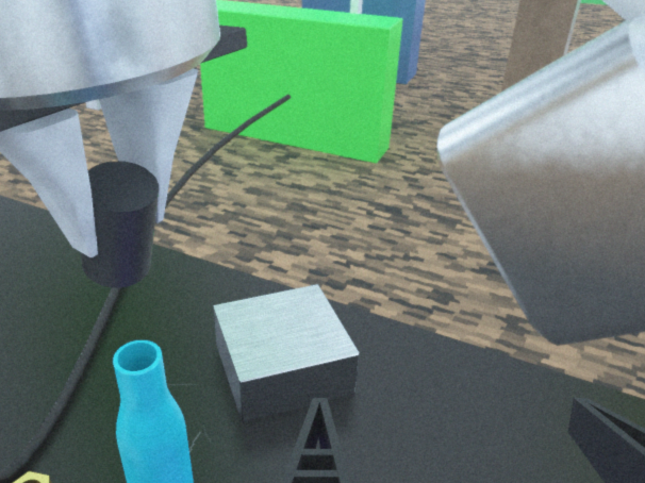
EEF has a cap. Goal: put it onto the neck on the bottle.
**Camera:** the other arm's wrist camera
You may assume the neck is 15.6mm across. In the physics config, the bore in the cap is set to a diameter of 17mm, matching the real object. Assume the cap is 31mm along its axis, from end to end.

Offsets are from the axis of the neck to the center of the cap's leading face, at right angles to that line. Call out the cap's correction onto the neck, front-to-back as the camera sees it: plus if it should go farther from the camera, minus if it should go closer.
-8.5 mm
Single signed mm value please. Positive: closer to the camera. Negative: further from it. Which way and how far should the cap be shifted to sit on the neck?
8.5
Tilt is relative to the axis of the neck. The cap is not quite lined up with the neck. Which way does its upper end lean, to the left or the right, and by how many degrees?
To the right, 9°
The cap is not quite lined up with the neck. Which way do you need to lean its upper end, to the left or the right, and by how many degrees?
To the left, 9°
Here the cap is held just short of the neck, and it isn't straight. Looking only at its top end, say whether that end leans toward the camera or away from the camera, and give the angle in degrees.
Toward the camera, 14°
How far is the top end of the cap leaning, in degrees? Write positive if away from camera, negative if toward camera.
-14°
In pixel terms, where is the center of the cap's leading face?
x=116, y=262
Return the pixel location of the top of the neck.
x=137, y=356
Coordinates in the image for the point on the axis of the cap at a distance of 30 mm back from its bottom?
x=120, y=188
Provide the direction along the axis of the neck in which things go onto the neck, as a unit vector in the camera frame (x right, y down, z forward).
[0.03, 0.83, 0.55]
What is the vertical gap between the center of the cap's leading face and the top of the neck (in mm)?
32.2 mm
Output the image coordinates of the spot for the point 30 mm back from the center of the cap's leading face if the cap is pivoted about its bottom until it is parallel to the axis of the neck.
x=100, y=175
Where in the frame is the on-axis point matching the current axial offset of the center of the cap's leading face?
x=122, y=278
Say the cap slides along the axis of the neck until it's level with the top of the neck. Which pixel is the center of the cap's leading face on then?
x=131, y=339
